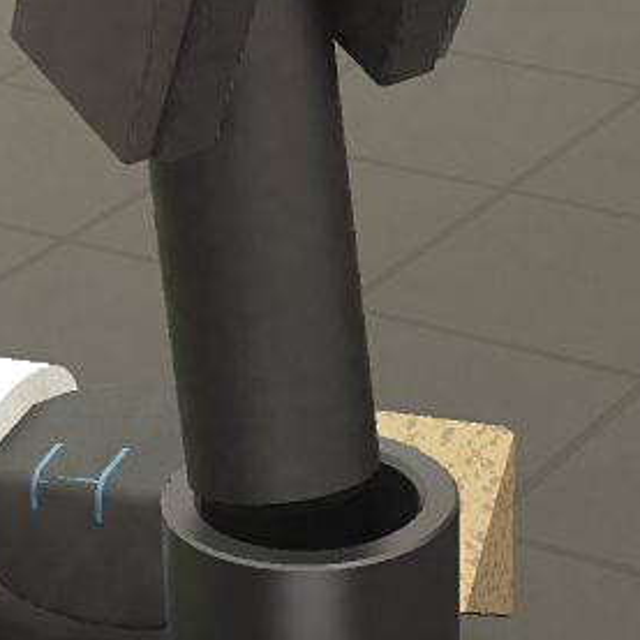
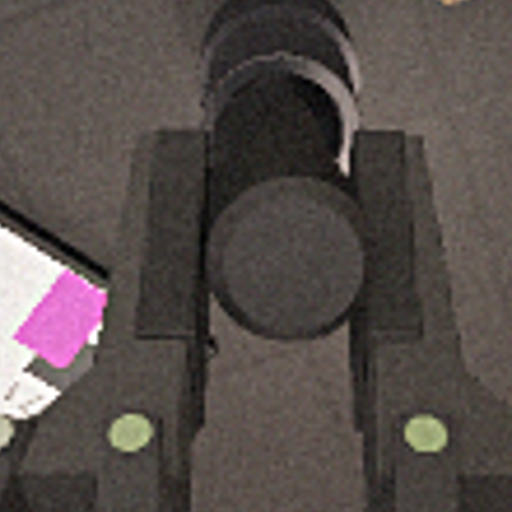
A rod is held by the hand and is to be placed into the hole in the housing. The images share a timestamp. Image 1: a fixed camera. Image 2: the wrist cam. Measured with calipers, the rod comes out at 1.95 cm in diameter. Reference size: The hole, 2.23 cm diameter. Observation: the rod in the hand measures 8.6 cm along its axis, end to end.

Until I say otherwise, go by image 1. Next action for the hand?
Swing the rod's rear end 5 deg right and 9 deg towards the camera, pivoting on its tip. Shift the rod 2.4 mm right and 2.0 mm away from the camera. Then push it straight in.
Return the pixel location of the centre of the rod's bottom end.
(286, 490)
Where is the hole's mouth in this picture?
(310, 494)
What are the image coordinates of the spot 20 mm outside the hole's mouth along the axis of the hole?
(306, 315)
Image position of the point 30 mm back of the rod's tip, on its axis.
(252, 202)
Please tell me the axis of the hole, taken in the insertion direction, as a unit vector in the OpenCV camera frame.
[0.02, 0.91, 0.42]
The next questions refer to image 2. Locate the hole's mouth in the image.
(281, 133)
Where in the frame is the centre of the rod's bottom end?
(264, 137)
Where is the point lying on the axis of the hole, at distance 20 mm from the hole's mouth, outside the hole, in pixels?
(283, 173)
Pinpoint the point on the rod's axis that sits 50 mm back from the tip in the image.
(277, 195)
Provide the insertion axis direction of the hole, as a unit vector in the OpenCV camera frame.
[-0.02, -0.42, 0.91]
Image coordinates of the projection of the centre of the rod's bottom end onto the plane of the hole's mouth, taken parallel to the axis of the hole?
(264, 134)
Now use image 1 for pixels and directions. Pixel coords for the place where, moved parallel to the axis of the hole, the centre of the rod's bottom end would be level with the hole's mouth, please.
(286, 504)
